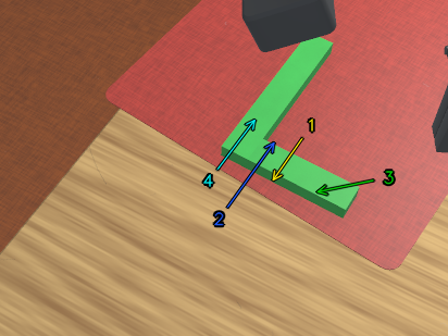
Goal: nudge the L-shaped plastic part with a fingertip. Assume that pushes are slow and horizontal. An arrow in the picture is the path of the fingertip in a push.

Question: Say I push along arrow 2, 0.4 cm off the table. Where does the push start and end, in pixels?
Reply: From [227, 207] to [273, 143]

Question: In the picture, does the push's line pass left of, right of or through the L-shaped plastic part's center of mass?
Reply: Through it

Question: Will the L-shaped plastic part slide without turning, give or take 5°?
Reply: Yes
